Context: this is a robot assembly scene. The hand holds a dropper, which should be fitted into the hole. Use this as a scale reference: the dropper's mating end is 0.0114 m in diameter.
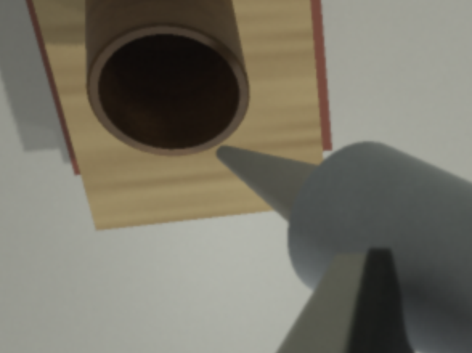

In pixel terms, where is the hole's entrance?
[170, 94]
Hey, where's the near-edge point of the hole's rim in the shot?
[161, 33]
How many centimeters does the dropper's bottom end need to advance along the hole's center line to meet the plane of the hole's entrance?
0.74 cm
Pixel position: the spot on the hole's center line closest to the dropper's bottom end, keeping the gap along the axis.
[173, 124]
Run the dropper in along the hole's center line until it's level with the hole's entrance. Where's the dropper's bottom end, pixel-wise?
[218, 123]
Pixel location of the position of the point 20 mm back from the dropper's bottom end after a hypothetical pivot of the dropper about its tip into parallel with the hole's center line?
[237, 244]
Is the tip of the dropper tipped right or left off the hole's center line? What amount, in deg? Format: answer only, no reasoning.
30° left
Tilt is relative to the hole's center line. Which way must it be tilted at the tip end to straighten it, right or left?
right
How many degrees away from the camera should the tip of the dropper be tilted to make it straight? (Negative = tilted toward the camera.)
-12°
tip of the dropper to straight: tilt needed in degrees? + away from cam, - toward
-12°
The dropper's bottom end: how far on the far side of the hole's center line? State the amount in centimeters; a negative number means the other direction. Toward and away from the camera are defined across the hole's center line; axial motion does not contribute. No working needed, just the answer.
0.51
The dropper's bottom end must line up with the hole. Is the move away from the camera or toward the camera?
Toward
